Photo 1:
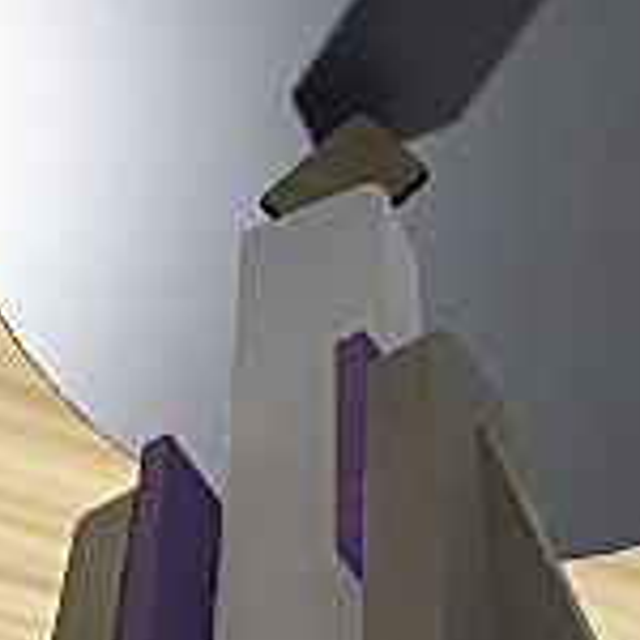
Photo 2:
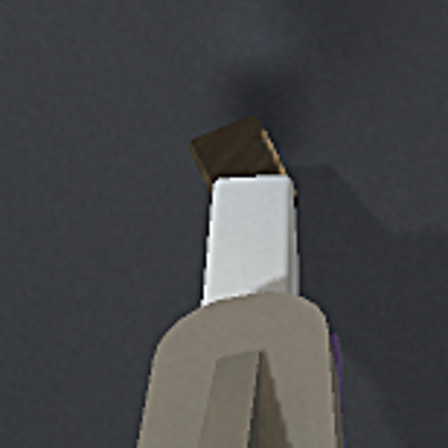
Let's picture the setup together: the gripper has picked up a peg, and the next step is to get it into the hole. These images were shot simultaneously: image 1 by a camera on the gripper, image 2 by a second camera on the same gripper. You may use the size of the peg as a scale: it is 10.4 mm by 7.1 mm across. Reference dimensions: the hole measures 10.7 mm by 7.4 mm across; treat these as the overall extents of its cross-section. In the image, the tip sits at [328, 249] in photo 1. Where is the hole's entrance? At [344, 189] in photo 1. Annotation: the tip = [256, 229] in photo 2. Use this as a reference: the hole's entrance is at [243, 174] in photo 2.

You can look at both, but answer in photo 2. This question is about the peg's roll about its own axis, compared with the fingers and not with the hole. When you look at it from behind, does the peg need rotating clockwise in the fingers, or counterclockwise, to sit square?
counterclockwise
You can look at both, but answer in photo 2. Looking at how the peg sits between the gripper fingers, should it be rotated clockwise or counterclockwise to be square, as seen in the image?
Counterclockwise
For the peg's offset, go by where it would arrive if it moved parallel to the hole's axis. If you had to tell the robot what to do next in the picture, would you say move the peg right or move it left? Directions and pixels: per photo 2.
I'd say move it left.
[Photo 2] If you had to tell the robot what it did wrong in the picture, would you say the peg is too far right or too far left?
I'd say it's too far right.
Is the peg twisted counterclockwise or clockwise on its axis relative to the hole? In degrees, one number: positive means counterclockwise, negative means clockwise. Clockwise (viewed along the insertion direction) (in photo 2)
-21
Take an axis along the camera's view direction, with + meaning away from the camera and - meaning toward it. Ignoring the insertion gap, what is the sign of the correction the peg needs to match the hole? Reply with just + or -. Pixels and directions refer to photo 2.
+
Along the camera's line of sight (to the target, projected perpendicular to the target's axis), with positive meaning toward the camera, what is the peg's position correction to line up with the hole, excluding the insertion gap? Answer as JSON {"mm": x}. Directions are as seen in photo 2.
{"mm": -0.7}
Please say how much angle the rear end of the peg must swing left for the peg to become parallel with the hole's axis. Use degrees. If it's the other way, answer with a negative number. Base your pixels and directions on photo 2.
0
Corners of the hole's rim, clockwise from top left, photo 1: [253, 203], [361, 107], [435, 174], [327, 268]
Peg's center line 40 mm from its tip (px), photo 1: [326, 611]
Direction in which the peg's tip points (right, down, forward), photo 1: [0.01, -0.41, 0.91]
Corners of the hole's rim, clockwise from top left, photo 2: [184, 142], [256, 112], [302, 206], [231, 235]
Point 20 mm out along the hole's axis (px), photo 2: [236, 294]
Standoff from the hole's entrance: 10.8 mm
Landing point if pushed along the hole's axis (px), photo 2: [258, 168]
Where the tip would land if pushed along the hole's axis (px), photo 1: [328, 175]
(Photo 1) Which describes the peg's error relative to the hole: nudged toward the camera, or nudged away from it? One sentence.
It's nudged toward the camera.
